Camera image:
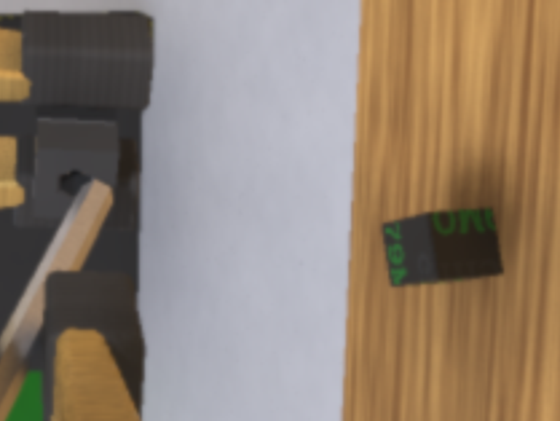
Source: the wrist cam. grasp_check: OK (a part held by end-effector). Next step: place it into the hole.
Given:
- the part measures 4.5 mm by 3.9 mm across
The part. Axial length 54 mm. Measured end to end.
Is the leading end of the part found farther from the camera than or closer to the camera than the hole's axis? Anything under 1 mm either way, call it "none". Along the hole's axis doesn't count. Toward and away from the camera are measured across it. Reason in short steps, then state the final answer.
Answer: Tip at [98, 192], hole at [75, 185]
Gap along the axis ≈ 5.6 mm
Pushed straight in, it lands at [97, 166]
Its miss has a component of 18.1 px closer to the camera
Scale that way ≈ 5.91 px/mm
Offset = 18.1 / 5.91 = 3.1 mm
Answer: closer
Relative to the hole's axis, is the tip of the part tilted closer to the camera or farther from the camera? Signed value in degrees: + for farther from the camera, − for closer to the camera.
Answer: 3
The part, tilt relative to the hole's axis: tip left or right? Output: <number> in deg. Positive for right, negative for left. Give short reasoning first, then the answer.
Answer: Tip at [98, 192]
30 mm back along its center line: [20, 344]
If it were straight, that would be at [105, 360]
The difference has a component of 84.9 px left
At about 8.93 px/mm, that's 84.9 / 8.93 = 9.5 mm
Its back end leans asin(9.5 / 30) = 18° that way, so its tip points right
Answer: 18
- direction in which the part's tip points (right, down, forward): [0.33, -0.45, 0.83]
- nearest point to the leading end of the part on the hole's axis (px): [75, 211]
